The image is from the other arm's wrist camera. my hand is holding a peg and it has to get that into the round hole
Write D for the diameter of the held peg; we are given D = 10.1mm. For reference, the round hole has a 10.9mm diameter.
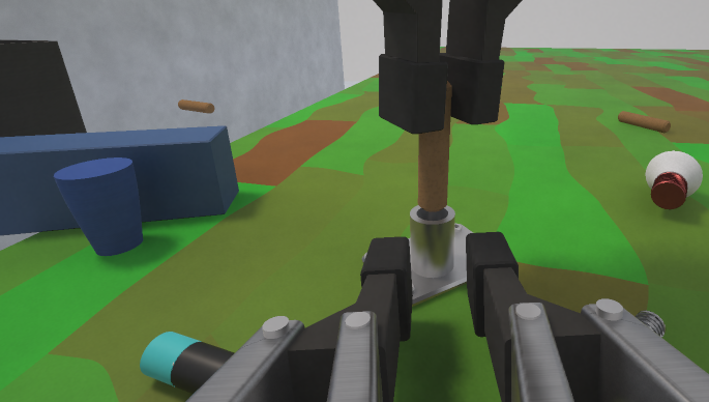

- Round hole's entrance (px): (432, 213)
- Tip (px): (432, 207)
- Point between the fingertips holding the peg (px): (438, 119)
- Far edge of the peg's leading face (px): (432, 202)
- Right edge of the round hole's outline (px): (448, 213)
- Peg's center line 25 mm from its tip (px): (434, 137)
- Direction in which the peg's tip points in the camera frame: [-0.03, 0.94, 0.34]
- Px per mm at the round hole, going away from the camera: 1.4
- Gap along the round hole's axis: 1.9 mm
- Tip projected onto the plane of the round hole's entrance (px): (432, 211)
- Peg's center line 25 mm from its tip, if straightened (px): (432, 137)
